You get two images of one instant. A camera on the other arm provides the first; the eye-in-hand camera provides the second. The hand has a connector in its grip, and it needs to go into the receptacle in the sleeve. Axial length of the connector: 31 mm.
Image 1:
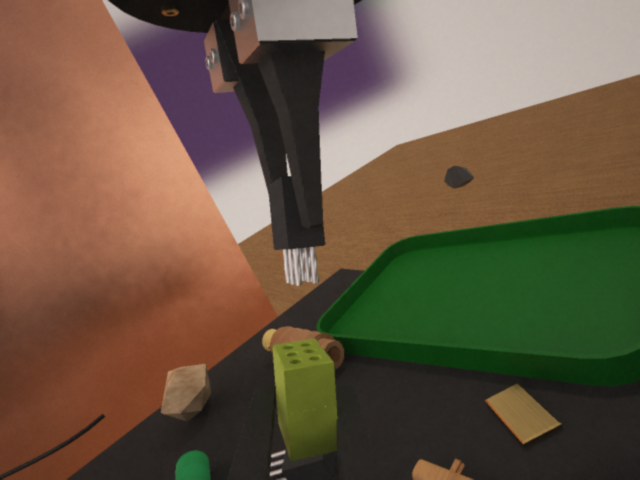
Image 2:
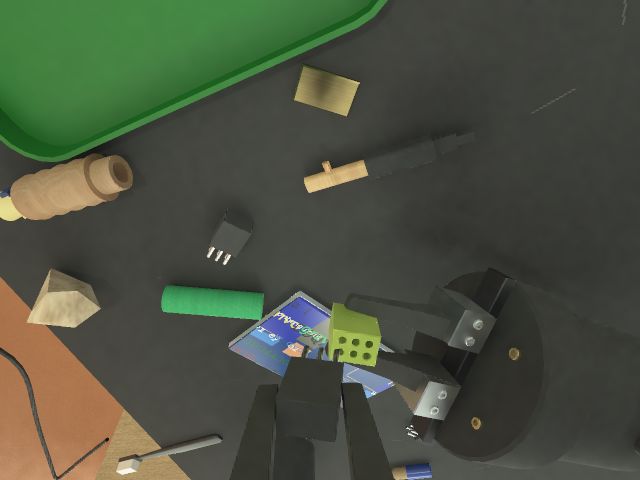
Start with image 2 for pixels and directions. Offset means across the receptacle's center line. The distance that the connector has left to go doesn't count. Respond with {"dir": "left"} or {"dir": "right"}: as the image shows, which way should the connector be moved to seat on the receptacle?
{"dir": "right"}

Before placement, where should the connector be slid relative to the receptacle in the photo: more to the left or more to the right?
It should be slid more to the right.

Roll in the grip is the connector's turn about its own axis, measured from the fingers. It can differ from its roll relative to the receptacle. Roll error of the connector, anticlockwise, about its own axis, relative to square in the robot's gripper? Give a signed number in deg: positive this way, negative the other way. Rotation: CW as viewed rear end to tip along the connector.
-3

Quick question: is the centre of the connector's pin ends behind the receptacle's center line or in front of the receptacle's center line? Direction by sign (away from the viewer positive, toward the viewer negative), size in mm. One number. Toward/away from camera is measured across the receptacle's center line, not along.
-7

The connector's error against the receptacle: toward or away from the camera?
Toward

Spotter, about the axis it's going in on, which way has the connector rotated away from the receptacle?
Counterclockwise

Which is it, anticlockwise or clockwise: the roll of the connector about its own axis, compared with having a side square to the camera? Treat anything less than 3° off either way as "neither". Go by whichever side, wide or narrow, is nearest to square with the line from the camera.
anticlockwise

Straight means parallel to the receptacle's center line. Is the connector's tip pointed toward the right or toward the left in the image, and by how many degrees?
Toward the right, 6°

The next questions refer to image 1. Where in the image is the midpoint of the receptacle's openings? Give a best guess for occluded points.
(300, 352)

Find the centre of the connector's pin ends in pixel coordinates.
(302, 282)

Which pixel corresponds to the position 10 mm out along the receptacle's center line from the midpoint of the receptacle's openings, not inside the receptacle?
(298, 316)

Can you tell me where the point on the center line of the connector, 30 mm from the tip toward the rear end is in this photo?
(292, 184)

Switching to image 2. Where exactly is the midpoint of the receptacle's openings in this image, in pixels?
(354, 348)

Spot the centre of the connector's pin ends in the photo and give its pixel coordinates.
(321, 356)

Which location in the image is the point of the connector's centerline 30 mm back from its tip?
(306, 417)

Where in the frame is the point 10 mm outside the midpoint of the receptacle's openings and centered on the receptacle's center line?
(356, 363)

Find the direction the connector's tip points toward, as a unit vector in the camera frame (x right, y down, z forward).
[0.15, -0.24, 0.96]

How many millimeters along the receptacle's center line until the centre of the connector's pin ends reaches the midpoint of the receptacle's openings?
16 mm

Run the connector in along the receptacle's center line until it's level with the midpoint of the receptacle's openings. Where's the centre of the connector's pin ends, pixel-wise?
(322, 332)

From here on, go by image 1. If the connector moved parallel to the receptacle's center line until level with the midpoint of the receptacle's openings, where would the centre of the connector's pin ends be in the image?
(305, 334)
